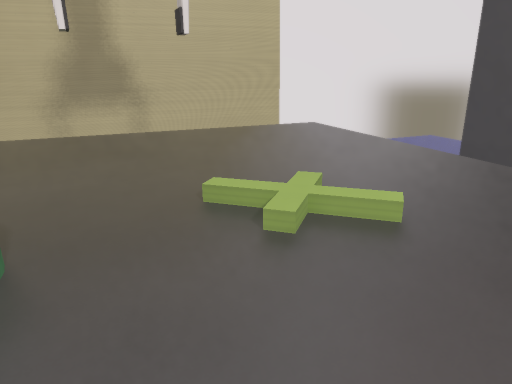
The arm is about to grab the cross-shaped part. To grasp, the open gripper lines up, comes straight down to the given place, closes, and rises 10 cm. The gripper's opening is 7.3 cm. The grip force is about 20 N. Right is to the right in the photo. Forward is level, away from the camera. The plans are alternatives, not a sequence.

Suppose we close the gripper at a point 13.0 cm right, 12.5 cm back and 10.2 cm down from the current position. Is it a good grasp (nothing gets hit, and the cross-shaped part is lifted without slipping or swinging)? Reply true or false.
false

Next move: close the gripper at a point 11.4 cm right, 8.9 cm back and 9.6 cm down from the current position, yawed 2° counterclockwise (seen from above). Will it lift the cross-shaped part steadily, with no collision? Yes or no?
Yes

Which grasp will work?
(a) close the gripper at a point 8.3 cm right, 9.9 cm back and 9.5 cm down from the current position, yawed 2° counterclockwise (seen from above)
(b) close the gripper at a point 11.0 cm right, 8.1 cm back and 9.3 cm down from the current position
(b)

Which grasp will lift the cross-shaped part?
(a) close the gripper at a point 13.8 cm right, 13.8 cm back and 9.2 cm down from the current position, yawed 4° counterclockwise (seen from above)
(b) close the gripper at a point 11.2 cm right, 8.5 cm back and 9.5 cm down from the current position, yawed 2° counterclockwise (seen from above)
(b)

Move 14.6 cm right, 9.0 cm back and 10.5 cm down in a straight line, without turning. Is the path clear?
No.

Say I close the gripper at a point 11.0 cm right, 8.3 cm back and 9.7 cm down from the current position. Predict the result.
It's held firmly, and lifts cleanly.

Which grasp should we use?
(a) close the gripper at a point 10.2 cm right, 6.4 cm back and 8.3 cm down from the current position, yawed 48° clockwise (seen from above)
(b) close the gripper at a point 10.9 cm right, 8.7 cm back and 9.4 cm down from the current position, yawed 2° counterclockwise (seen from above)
(b)

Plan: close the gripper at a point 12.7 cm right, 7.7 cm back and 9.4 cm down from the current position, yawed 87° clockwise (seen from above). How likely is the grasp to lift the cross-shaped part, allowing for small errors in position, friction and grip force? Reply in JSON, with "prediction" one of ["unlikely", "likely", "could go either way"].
{"prediction": "could go either way"}
